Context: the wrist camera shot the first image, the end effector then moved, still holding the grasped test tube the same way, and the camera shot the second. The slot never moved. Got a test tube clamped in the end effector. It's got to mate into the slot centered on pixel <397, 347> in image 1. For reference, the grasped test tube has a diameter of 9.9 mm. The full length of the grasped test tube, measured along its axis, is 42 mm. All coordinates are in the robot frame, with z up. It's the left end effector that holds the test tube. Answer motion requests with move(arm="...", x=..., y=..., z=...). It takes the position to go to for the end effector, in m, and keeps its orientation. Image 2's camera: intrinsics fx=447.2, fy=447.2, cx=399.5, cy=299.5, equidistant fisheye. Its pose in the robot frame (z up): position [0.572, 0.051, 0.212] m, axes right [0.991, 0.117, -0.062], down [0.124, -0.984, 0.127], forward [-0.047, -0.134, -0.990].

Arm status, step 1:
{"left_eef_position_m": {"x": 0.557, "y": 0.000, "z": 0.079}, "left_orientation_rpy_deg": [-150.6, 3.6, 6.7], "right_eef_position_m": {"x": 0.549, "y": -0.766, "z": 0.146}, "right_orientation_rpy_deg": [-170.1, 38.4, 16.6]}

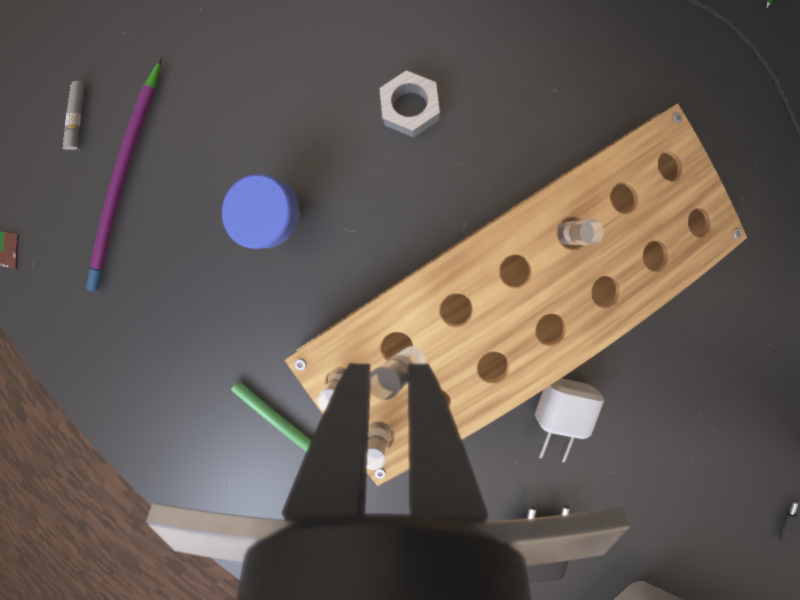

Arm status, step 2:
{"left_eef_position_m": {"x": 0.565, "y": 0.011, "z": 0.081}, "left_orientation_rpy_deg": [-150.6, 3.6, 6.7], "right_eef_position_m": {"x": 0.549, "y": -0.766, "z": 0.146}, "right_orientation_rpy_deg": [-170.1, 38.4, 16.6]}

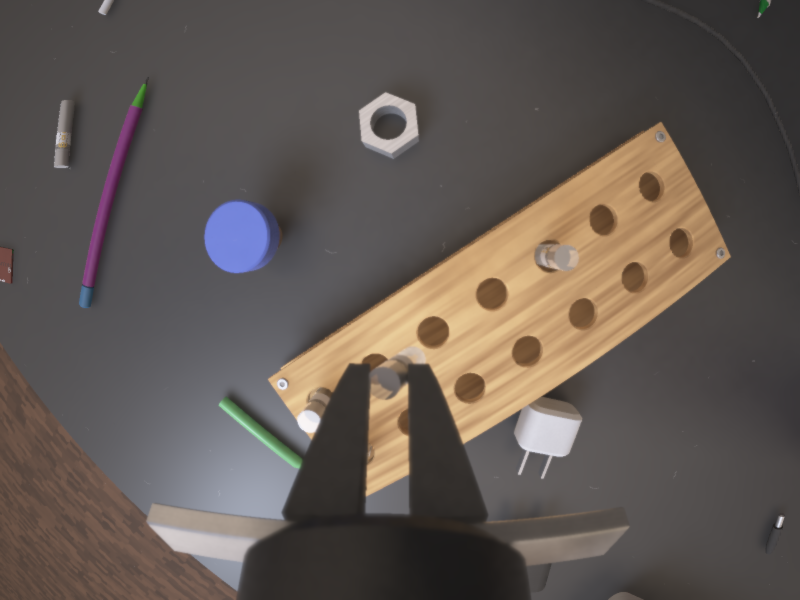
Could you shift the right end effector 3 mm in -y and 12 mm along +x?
move(arm="right", x=0.561, y=-0.769, z=0.146)
